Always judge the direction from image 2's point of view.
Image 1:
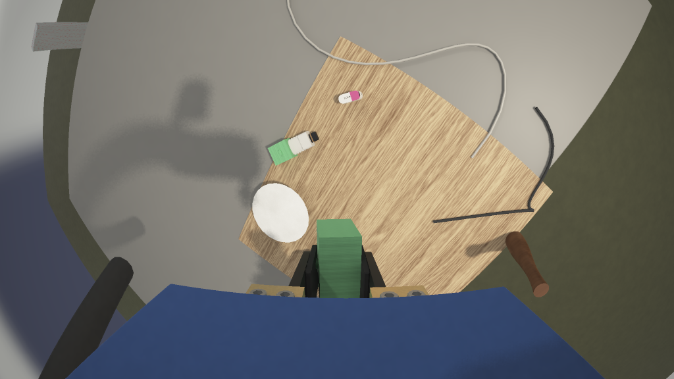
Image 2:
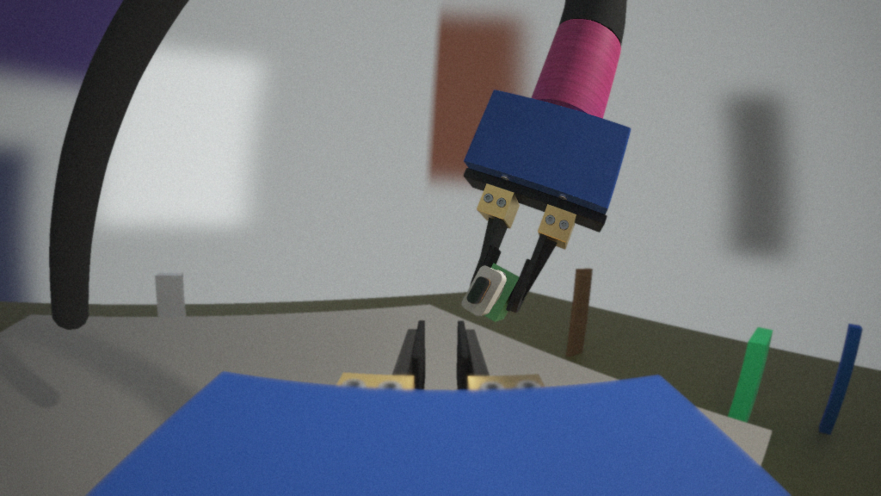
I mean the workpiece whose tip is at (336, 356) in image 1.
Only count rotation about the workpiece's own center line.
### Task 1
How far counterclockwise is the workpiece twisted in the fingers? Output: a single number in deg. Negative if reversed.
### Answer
-6

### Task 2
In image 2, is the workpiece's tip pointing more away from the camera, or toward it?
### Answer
Toward

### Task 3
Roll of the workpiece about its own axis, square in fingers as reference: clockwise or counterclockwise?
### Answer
Clockwise
